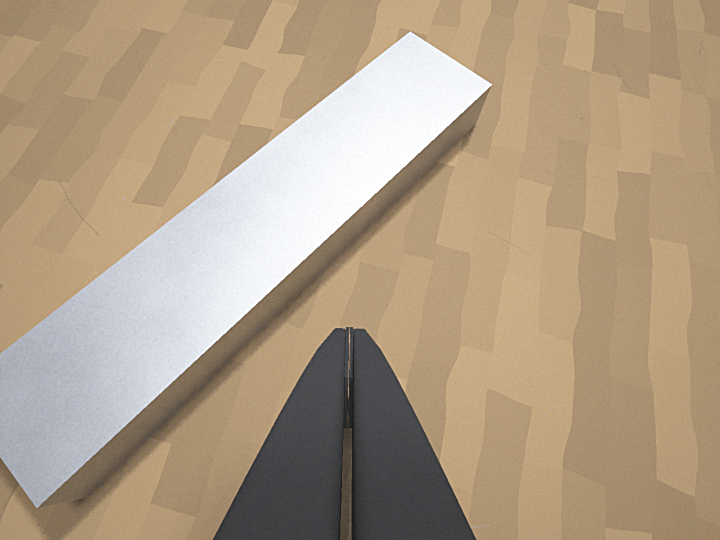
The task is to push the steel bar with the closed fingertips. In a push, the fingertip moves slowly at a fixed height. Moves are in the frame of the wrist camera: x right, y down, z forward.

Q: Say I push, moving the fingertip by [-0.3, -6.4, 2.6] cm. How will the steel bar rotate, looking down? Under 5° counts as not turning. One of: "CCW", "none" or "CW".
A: CCW

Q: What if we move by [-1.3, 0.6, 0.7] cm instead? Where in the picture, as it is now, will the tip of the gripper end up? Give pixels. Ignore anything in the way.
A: [309, 362]

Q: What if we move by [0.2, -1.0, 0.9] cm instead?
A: [356, 311]

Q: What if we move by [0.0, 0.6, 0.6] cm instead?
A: [349, 362]

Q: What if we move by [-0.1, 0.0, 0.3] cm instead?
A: [346, 347]
